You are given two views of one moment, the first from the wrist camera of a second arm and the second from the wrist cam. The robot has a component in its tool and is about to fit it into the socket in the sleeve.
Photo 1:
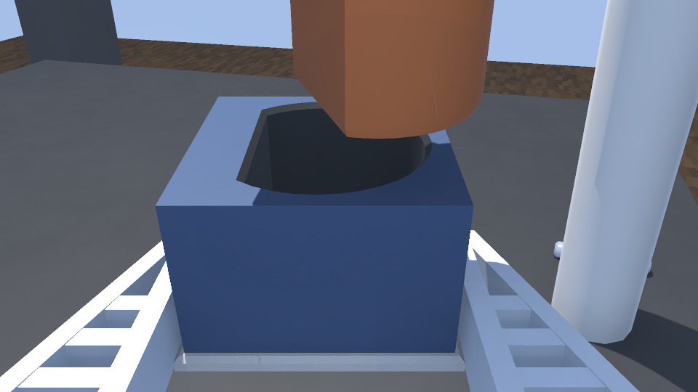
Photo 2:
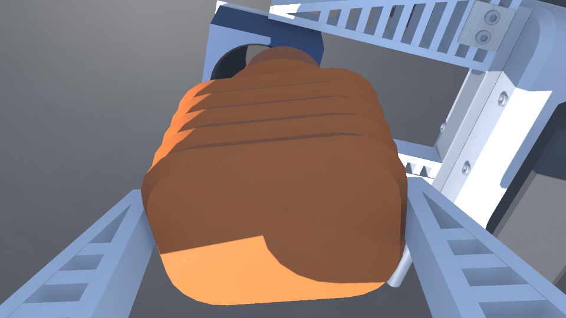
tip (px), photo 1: [374, 97]
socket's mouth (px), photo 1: [321, 140]
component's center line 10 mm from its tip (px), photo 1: [375, 28]
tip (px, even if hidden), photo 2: [282, 85]
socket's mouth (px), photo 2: [256, 89]
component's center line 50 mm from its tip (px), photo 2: [279, 157]
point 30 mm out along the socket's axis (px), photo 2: [251, 125]
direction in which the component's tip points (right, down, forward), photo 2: [0.01, -0.53, 0.85]
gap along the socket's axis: 11 mm
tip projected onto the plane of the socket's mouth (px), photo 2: [283, 74]
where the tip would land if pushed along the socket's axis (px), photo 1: [372, 163]
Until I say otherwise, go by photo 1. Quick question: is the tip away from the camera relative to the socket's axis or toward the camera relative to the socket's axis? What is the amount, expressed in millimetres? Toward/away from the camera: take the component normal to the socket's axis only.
toward, 9 mm
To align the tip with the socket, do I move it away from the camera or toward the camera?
away
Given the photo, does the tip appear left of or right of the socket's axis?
right
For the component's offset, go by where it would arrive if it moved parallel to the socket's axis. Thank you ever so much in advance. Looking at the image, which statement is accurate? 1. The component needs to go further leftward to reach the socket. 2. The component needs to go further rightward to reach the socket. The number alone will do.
1
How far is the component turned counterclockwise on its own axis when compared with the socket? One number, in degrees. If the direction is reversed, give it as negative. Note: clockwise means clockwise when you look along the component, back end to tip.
19.3
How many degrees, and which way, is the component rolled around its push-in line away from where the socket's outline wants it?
19.3° counterclockwise.
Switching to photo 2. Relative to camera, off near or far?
Near
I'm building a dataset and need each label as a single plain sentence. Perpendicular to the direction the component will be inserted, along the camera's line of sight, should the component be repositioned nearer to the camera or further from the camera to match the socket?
It should be repositioned further from the camera.
